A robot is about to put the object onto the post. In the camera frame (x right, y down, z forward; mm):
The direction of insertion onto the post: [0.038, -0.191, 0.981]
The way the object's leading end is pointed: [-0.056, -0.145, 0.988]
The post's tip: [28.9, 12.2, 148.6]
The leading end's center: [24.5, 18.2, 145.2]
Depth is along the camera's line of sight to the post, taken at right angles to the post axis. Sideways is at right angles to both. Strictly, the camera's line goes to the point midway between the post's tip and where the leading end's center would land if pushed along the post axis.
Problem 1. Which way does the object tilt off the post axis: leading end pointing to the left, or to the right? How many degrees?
Left, 6°

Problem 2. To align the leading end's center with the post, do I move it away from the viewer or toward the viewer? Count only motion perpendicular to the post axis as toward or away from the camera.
Toward

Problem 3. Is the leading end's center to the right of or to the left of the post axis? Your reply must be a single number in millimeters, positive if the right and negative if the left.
-6.2
